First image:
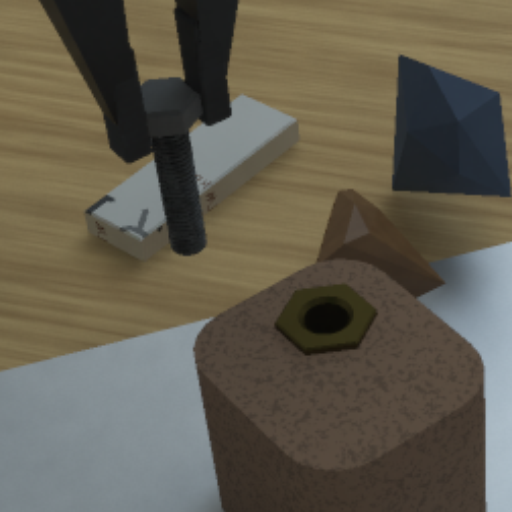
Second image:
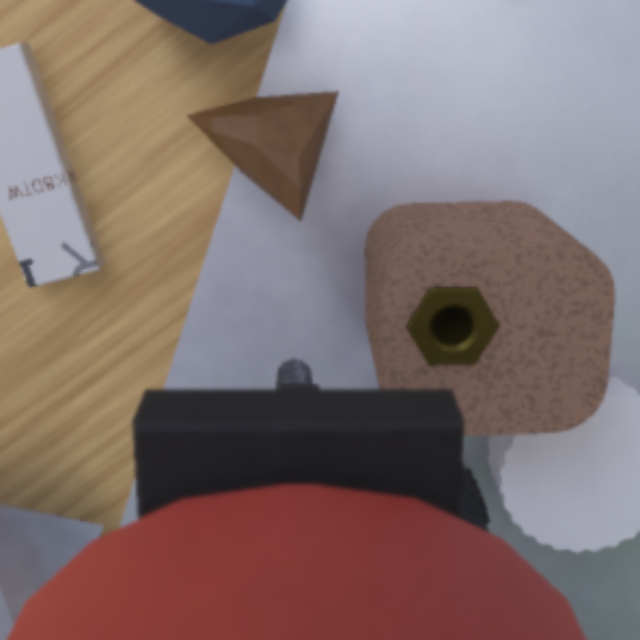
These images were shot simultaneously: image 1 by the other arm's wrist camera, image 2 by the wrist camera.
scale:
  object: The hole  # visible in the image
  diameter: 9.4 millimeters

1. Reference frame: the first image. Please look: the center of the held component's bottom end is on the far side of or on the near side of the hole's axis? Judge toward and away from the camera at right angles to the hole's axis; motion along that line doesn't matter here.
Far side

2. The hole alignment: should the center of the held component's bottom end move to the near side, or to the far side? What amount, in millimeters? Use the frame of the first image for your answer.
Near side, 26.3 mm

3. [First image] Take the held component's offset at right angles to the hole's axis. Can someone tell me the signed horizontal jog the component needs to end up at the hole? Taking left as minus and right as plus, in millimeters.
+26.2 mm

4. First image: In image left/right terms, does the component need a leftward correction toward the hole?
No

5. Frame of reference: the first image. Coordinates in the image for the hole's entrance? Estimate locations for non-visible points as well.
[325, 315]

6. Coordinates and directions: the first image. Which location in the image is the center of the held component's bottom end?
[188, 244]

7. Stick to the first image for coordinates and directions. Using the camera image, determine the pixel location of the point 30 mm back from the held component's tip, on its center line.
[169, 131]

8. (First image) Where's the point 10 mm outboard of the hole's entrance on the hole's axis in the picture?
[322, 278]

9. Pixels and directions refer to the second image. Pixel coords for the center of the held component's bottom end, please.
[294, 374]

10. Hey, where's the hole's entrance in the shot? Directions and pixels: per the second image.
[453, 328]

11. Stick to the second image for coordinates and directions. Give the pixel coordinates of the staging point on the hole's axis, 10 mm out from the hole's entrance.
[462, 345]

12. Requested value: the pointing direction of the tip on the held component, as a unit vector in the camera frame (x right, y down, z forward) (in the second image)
[-0.02, -0.27, 0.96]

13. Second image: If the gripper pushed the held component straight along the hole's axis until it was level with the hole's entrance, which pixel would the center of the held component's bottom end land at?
[294, 372]

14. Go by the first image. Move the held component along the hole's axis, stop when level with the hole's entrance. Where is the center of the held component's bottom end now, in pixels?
[189, 248]

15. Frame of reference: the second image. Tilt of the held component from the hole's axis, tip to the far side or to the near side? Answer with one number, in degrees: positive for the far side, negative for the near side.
0
